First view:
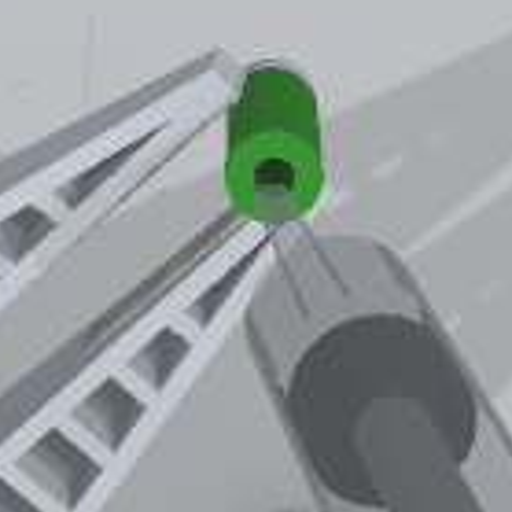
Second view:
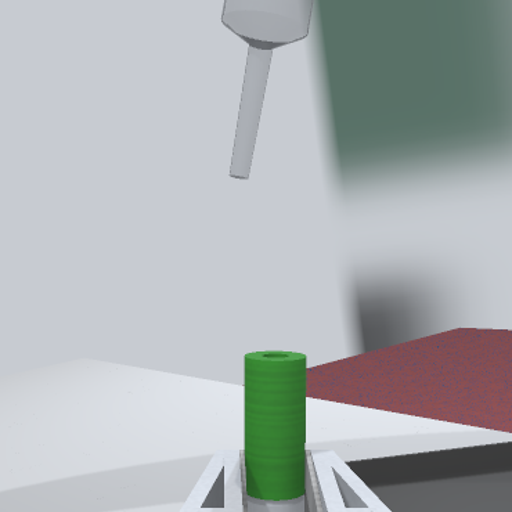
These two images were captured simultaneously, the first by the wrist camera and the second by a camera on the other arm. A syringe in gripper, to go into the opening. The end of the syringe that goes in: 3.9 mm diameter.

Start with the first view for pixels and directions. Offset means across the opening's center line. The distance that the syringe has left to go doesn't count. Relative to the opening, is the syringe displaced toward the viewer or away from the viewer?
Toward the viewer

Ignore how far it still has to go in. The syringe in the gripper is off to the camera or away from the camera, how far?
To the camera, 7.7 mm.

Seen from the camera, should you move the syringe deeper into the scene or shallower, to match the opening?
Deeper

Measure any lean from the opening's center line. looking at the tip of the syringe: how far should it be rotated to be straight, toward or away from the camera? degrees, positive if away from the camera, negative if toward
+3°

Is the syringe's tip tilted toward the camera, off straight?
Yes.

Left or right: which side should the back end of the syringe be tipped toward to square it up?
Left
